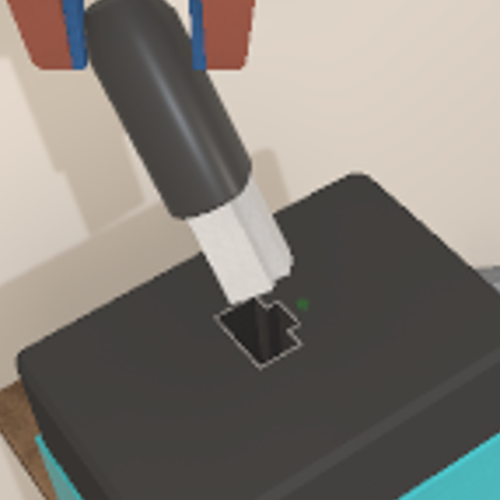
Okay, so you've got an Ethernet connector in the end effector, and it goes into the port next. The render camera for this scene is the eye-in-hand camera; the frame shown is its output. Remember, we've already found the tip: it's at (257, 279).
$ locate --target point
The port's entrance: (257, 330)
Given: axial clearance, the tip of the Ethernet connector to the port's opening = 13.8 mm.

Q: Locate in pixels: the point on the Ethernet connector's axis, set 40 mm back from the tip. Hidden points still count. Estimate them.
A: (133, 36)

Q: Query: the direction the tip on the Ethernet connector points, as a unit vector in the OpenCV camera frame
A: [0.43, 0.78, 0.46]

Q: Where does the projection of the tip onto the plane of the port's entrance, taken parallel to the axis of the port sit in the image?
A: (263, 338)

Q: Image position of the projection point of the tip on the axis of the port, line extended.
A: (251, 271)

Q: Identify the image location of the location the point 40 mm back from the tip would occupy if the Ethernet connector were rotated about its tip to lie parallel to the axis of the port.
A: (234, 61)

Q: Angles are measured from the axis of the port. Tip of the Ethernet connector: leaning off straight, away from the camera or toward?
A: Toward

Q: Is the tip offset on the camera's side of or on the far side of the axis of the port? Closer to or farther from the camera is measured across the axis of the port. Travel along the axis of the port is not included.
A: camera's side

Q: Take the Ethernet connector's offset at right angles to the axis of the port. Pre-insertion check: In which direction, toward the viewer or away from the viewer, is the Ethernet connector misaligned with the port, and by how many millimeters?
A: Toward the viewer, 1.7 mm

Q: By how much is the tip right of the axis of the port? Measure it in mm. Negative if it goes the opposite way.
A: 0.8

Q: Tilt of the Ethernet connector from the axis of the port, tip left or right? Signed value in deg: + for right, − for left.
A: 19

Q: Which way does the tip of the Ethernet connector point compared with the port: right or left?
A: Right

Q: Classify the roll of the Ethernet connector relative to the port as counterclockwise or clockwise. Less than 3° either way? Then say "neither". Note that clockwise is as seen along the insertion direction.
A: clockwise

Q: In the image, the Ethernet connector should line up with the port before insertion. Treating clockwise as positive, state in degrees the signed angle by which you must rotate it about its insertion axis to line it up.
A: -36°
